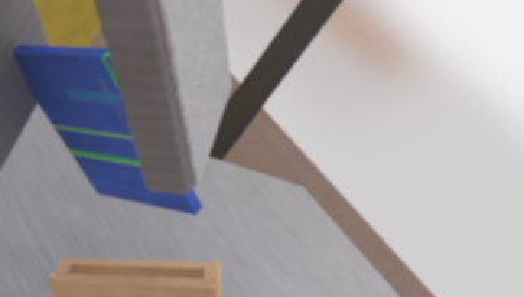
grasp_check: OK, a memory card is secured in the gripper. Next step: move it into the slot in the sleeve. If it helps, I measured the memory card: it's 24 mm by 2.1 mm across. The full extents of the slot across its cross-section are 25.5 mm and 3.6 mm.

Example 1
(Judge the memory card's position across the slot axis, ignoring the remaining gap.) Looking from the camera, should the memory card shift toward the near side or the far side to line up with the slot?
Near side
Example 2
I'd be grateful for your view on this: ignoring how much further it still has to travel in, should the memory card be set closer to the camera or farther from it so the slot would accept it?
closer
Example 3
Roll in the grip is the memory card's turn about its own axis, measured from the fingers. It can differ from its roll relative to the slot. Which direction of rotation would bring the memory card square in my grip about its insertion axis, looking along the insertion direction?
Counterclockwise
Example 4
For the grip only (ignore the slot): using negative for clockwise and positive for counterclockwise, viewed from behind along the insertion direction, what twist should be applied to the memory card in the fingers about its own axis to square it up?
18°
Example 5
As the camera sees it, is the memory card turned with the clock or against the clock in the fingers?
with
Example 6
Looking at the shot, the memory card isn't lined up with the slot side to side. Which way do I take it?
Left
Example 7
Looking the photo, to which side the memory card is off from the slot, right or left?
Right
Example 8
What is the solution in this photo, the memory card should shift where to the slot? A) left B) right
A
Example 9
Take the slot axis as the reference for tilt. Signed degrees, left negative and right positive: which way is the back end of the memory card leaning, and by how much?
-21°
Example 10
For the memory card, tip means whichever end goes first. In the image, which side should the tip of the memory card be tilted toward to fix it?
Left
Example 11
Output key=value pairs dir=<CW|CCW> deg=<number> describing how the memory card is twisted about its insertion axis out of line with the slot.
dir=CW deg=31
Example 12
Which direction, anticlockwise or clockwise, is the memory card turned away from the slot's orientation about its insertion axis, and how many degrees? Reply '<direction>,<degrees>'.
clockwise,31
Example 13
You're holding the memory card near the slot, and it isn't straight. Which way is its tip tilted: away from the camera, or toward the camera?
away
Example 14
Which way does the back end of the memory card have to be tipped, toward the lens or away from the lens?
Away from the lens
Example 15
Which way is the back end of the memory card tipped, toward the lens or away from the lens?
Toward the lens
